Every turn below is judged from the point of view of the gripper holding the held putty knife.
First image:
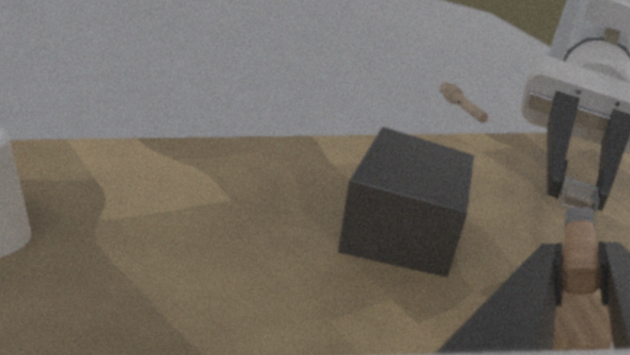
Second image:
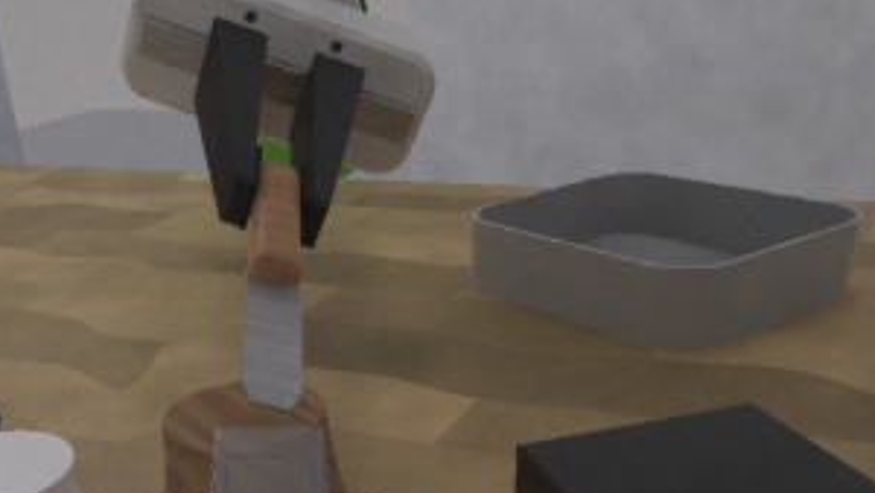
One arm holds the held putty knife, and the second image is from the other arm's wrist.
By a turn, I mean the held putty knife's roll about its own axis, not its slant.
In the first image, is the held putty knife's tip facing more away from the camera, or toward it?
Away
